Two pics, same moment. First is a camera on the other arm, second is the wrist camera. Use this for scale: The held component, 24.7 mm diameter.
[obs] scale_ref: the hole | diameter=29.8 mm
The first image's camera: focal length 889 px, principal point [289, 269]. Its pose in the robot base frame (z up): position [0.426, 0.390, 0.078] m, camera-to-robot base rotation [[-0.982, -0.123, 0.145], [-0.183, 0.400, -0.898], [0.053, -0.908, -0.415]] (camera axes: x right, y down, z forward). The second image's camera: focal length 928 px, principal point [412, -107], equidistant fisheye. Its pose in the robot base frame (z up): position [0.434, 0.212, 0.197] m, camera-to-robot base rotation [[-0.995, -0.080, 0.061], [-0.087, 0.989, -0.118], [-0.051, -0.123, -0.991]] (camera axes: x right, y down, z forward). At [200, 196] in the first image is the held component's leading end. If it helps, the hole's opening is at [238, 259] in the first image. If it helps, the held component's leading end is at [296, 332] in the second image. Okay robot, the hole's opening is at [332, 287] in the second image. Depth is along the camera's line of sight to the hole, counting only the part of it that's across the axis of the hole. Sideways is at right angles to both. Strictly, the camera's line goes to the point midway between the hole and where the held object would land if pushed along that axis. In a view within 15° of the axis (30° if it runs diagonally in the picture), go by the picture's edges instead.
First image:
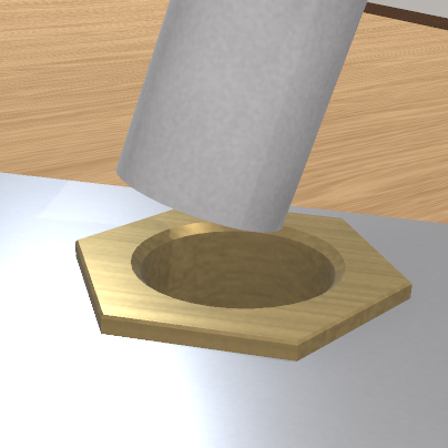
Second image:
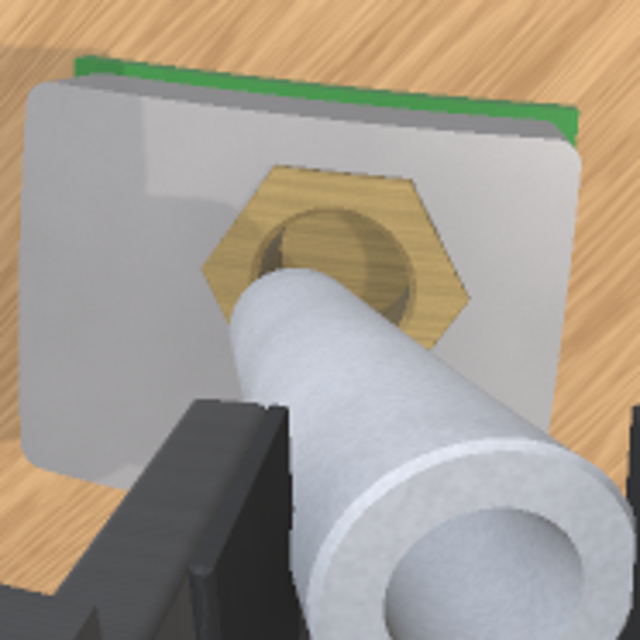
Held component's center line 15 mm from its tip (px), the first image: [235, 96]
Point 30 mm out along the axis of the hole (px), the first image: [245, 62]
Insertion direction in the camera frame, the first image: [-0.05, 0.91, 0.42]
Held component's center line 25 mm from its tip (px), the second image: [315, 360]
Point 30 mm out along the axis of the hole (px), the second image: [307, 340]
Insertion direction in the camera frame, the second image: [0.05, 0.12, 0.99]
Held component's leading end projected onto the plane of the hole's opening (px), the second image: [307, 312]
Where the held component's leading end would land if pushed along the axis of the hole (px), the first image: [199, 271]

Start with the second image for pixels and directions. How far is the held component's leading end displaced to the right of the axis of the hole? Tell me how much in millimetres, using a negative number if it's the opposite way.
-2.2

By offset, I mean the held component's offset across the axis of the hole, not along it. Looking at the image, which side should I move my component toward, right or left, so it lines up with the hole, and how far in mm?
Right, 2.2 mm

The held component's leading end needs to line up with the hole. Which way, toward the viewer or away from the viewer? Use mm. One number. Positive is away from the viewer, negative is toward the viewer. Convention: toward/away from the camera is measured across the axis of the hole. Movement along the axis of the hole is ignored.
-7.1

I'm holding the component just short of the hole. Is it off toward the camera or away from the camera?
It's off away from the camera.

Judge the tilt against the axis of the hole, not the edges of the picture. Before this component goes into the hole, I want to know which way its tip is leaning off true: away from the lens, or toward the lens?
Away from the lens

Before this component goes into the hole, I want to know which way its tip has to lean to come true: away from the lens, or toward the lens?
Toward the lens

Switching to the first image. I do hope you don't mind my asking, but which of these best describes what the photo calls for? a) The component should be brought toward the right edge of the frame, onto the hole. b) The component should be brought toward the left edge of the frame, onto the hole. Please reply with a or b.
a
